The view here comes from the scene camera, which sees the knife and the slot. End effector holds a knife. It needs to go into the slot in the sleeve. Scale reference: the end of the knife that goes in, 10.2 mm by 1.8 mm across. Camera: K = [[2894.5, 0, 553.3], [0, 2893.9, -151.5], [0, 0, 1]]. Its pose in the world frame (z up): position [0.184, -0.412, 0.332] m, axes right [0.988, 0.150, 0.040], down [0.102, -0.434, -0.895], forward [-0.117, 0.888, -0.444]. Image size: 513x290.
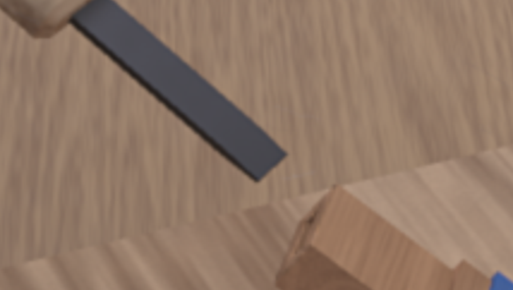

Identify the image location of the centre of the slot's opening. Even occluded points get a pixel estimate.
x=304, y=232
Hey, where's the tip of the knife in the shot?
x=272, y=168
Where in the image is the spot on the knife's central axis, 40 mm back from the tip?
x=103, y=22
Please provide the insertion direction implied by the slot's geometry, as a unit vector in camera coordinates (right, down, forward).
[0.78, 0.61, 0.17]
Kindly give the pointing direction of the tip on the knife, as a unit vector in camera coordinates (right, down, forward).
[0.76, 0.64, -0.10]
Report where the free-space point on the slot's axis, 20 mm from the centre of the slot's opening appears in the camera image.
x=215, y=166
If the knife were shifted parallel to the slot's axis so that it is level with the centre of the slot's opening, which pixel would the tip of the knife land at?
x=328, y=210
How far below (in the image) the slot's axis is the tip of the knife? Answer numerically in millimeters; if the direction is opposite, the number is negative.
-5.7
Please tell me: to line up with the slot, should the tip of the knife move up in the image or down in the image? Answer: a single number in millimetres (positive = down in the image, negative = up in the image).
5.7
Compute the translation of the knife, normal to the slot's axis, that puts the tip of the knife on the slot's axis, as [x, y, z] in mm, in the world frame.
[-4.9, 2.1, -6.8]
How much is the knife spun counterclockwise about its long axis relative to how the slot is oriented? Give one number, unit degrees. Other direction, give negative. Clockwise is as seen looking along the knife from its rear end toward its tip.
-9
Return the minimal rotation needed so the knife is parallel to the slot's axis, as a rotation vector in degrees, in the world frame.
[9, 5, 12]
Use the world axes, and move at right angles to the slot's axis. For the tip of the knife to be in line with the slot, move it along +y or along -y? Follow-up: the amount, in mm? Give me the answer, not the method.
+y, 2.1 mm
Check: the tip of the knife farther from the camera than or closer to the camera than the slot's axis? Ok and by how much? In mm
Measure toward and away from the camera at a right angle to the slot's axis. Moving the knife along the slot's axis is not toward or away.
Can't tell exactly from this view: probably between 11.0 mm closer and 0.0 mm. I'd look again from closer, or from another side.
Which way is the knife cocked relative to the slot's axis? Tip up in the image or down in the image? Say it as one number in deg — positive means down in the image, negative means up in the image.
4
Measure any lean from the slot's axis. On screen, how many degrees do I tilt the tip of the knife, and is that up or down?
4°, up
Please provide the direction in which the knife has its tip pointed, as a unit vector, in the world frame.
[0.83, -0.25, -0.50]
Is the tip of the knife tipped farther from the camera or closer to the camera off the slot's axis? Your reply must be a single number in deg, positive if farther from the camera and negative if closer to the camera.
-15
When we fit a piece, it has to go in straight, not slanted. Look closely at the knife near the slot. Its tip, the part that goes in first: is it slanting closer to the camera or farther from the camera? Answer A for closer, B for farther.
A
